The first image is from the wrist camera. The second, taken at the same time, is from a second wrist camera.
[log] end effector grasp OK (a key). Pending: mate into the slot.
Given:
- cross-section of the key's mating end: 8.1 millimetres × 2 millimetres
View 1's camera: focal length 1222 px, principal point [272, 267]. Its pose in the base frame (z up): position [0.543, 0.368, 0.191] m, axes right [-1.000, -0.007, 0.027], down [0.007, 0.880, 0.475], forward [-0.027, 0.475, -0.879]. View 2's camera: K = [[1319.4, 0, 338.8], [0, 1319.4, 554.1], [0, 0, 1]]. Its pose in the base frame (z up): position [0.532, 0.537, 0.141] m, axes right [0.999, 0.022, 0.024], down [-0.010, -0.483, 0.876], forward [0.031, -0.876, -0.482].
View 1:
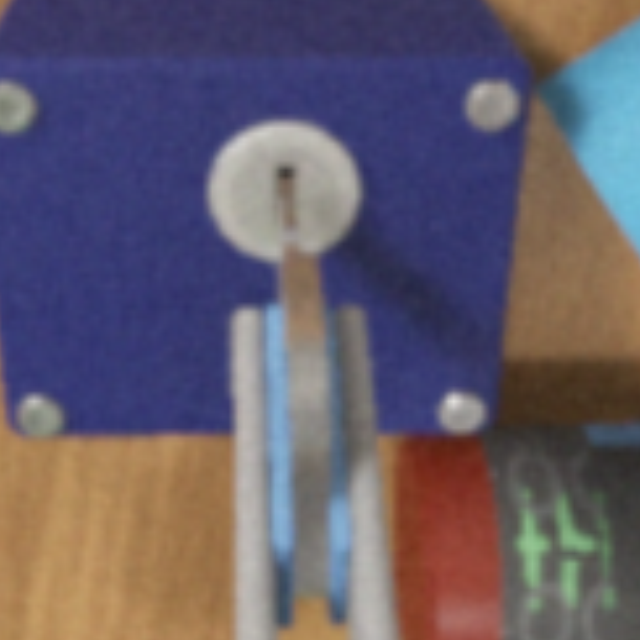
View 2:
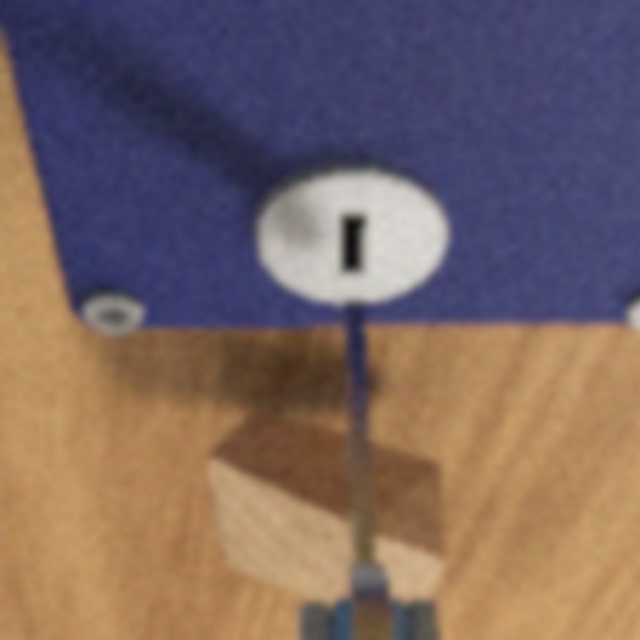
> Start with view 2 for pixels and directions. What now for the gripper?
Shift the key 3 mm to the near side. Then push it straight in.
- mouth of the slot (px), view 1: [284, 196]
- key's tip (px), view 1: [286, 196]
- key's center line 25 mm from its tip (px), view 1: [294, 297]
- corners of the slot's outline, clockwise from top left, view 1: [274, 165], [295, 165], [294, 227], [274, 227]
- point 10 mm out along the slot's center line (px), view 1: [287, 231]
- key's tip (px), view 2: [353, 303]
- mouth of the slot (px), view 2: [352, 243]
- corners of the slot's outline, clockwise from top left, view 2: [340, 213], [367, 213], [364, 272], [338, 273]
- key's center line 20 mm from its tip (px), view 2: [360, 469]
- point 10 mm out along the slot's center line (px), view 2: [355, 321]
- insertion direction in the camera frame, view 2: [-0.02, -0.88, 0.48]
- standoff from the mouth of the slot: 5 mm
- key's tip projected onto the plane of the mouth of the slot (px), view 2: [351, 261]
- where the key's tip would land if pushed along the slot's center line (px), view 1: [284, 177]
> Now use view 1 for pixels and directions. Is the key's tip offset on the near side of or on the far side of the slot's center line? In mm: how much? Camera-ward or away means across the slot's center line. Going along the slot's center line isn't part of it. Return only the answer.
3 mm to the near side
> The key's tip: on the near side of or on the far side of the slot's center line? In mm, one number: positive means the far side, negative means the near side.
-3
